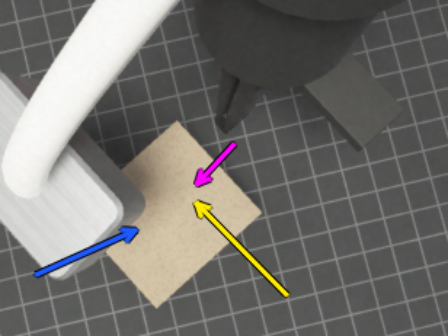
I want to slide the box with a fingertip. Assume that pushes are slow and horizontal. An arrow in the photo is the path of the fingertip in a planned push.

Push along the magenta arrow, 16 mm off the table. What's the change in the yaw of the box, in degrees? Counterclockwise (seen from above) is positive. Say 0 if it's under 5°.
0
